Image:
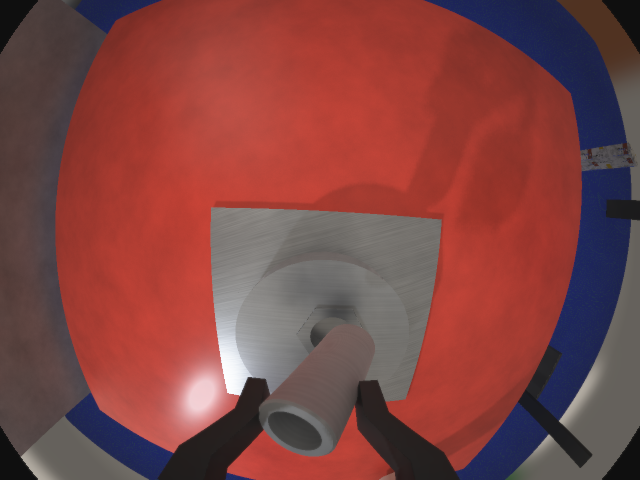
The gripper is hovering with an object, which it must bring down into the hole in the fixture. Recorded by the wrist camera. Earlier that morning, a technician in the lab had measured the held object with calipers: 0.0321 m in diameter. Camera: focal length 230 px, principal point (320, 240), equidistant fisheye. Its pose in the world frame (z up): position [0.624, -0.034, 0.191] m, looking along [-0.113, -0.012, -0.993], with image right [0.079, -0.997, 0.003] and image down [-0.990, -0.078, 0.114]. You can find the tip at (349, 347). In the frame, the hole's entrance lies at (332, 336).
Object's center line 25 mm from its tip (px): (336, 368)
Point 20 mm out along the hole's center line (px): (333, 351)
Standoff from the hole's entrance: 29 mm
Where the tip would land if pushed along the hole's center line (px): (344, 325)
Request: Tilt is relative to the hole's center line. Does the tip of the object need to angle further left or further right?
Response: Further left
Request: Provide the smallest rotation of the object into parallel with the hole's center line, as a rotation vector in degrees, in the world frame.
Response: [22, -2, 0]
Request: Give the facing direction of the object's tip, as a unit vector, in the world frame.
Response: [-0.03, -0.38, -0.92]
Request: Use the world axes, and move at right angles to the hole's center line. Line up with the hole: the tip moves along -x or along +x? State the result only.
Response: -x
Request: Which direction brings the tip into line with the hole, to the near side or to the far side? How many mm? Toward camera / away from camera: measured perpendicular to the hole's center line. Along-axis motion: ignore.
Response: 8 mm to the far side
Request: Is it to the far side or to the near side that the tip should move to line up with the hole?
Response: Far side
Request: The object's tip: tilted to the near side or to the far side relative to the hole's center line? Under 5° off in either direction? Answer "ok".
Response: Far side
